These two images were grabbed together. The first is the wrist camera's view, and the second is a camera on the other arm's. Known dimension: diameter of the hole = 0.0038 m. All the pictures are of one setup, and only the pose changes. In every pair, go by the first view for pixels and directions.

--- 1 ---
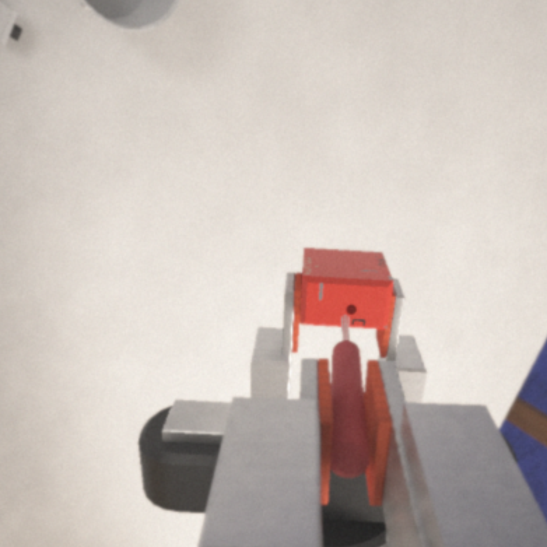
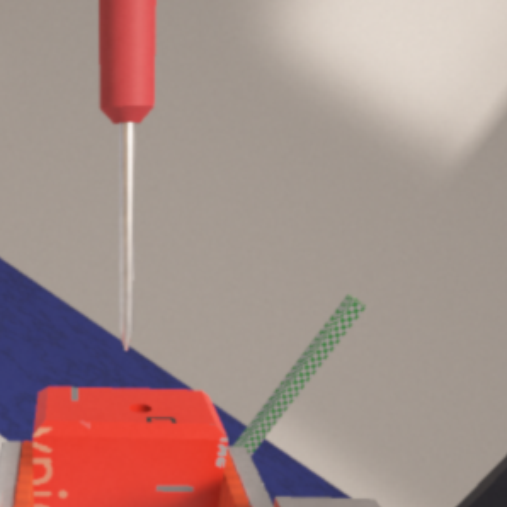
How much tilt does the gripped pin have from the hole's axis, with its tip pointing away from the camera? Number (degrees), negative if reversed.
5

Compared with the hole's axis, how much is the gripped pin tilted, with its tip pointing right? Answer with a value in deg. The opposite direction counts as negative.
2

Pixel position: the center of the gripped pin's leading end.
(345, 314)

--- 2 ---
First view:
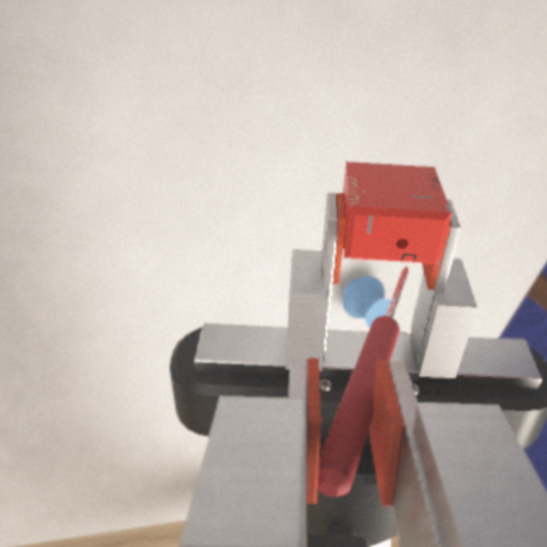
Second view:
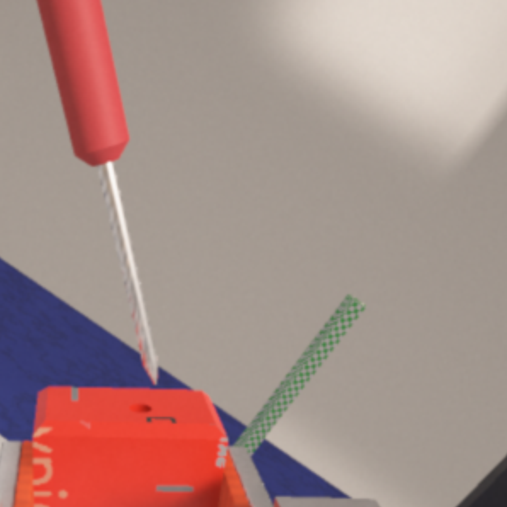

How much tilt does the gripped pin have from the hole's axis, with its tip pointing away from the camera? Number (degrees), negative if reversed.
8

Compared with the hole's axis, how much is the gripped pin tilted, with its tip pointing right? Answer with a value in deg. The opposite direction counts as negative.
15

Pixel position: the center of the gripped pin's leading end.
(407, 266)

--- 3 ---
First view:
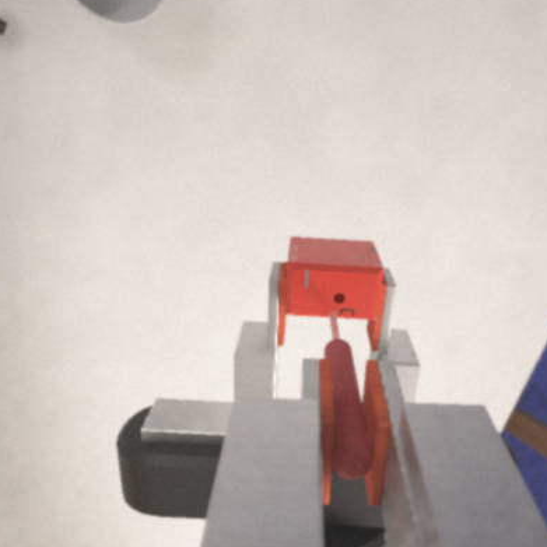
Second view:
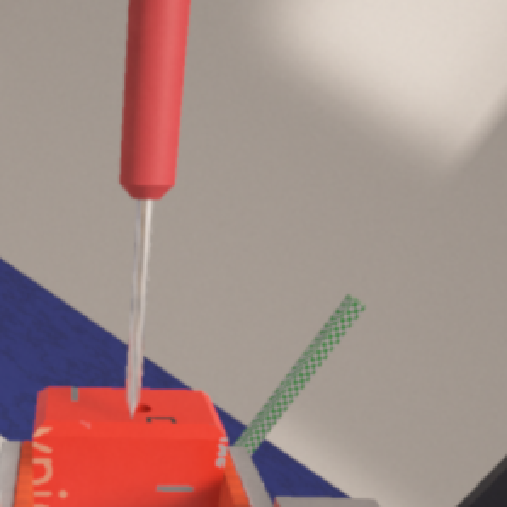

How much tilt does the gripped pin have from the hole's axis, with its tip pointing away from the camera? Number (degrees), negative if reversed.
3

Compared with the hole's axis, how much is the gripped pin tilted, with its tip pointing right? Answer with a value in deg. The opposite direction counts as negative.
-1

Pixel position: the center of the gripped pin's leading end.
(332, 311)

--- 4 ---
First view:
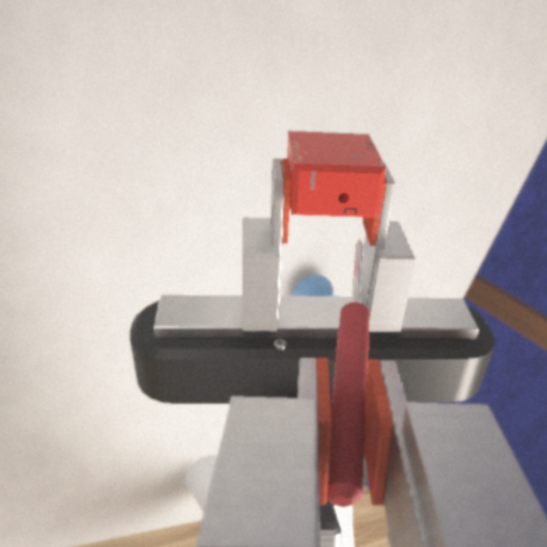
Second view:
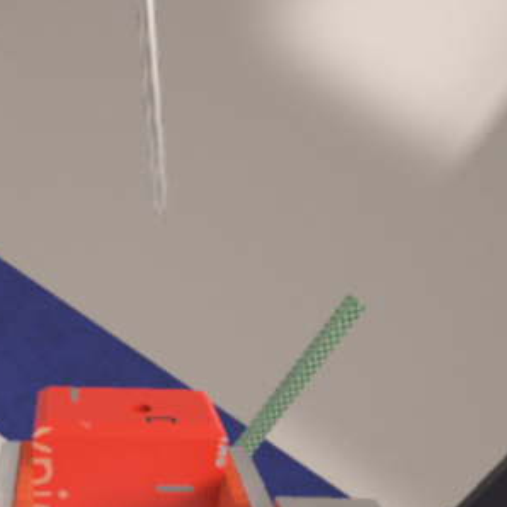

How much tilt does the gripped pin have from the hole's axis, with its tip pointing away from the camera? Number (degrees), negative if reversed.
-3

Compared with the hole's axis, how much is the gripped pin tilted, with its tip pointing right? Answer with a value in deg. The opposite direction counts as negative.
12

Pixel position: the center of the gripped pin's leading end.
(359, 238)
